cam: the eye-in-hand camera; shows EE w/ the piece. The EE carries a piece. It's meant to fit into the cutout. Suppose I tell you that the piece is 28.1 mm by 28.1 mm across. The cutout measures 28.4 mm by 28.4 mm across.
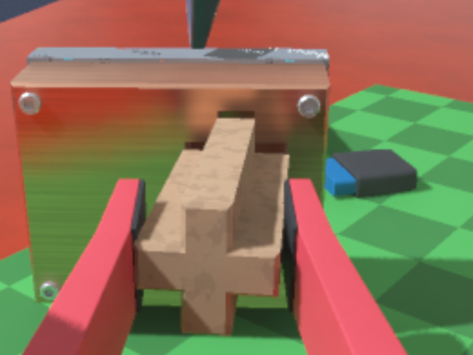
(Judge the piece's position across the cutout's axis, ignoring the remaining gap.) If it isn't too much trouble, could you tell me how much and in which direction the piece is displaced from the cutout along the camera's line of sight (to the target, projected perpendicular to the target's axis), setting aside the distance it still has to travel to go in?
1.0 mm toward the camera
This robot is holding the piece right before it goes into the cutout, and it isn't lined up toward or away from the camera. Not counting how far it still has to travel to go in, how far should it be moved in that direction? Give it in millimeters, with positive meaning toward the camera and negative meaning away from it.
-1.0 mm
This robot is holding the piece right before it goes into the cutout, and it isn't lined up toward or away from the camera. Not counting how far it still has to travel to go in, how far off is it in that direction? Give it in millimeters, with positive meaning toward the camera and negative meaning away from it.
+1.0 mm
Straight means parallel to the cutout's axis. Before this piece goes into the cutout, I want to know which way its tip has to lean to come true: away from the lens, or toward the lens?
Toward the lens
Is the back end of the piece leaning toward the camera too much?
Yes
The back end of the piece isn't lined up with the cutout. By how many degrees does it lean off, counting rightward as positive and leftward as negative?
-4°
